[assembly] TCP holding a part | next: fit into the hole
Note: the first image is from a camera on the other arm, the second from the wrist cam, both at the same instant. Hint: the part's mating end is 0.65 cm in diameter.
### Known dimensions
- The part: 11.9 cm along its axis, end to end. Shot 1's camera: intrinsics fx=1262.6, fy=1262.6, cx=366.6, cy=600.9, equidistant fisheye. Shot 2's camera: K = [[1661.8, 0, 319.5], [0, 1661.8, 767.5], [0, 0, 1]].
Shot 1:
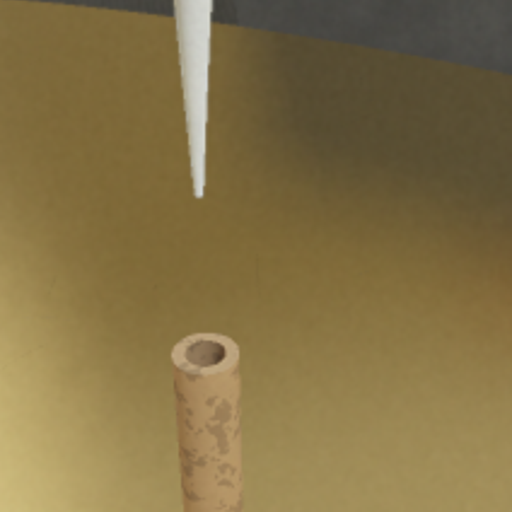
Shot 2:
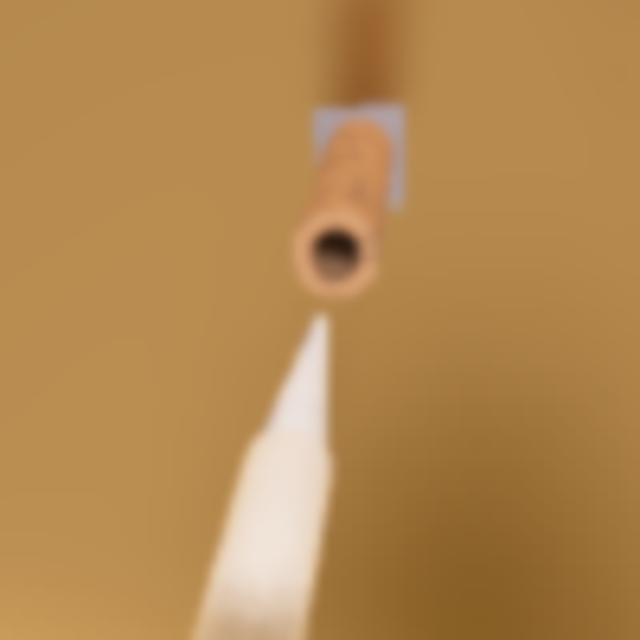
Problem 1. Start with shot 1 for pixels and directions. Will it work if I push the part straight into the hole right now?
Yes. It's lined up and straight, so push it straight in.
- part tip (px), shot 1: (198, 194)
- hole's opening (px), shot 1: (205, 353)
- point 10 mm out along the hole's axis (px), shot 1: (203, 305)
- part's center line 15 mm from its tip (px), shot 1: (195, 107)
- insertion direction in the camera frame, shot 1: [-0.05, 0.64, 0.77]
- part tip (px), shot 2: (321, 322)
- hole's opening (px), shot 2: (335, 254)
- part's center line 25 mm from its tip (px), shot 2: (304, 394)
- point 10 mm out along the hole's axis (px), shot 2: (331, 274)
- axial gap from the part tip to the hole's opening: 31.2 mm
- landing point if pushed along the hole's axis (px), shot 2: (337, 253)
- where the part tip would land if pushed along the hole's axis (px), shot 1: (205, 354)
